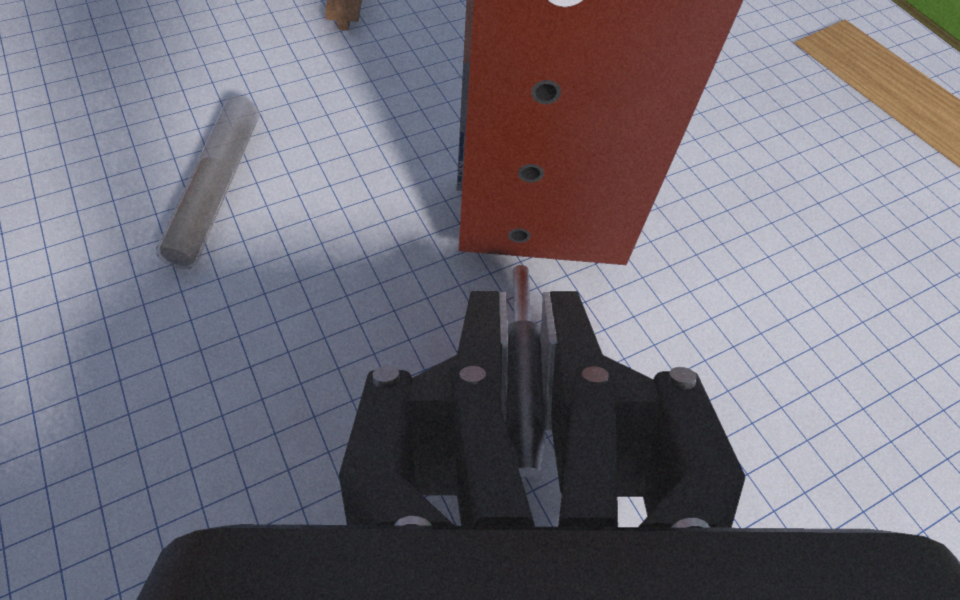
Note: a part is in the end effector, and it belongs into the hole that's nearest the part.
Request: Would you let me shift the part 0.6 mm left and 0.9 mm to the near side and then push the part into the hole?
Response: No. That move goes the wrong way. Tilt the part's rear end 3° left, pivoting on its leading end. Move the part 0.6 mm left and 0.9 mm to the far side. Then guide it straight in.
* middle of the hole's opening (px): (519, 235)
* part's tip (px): (520, 268)
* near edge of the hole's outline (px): (519, 230)
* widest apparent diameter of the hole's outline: 16 px
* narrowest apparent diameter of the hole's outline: 10 px
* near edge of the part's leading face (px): (520, 264)
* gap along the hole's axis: 11.0 mm
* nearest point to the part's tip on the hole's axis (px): (518, 270)
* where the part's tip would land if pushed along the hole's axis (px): (521, 233)
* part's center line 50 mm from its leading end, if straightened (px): (515, 465)
